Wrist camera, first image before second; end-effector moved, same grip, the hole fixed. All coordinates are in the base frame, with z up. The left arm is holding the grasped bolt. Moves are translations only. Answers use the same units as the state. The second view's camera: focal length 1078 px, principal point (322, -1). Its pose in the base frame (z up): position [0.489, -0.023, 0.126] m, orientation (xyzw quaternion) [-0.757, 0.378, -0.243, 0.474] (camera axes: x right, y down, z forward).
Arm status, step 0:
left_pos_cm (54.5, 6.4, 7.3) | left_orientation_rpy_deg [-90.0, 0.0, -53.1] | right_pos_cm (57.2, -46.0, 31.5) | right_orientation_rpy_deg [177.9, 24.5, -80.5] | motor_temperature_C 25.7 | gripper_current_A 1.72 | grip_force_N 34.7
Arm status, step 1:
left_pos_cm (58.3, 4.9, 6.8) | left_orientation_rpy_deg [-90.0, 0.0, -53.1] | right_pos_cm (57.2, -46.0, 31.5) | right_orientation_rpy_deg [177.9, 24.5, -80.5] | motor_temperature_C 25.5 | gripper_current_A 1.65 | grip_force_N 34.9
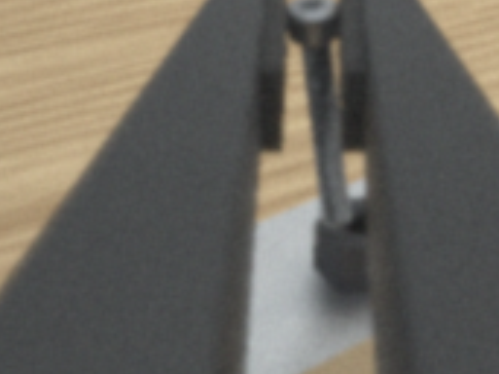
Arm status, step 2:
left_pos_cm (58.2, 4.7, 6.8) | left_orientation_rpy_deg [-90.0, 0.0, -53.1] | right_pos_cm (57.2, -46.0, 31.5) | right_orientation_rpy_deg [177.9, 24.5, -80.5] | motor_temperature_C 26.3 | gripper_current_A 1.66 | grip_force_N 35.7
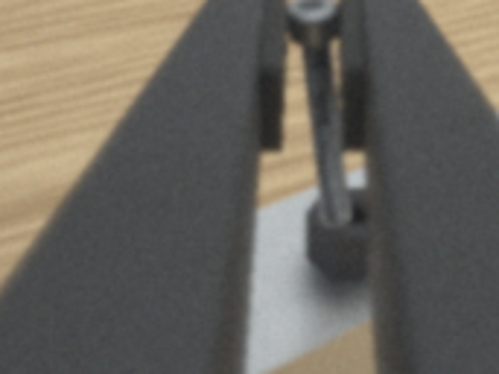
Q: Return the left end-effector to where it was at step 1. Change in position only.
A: (0.1, 0.2, 0.0)

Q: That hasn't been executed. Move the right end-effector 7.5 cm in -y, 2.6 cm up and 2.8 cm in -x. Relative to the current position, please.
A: (-2.8, -7.5, 2.6)
